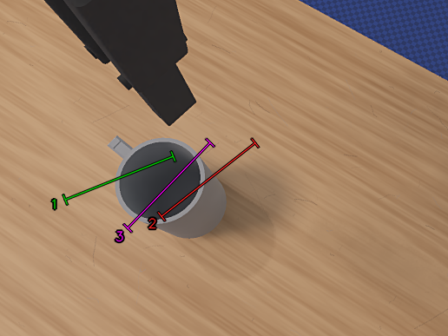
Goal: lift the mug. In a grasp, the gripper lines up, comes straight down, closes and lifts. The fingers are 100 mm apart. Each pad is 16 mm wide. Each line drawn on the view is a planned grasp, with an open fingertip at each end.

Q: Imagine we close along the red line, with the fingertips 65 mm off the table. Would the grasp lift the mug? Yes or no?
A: No
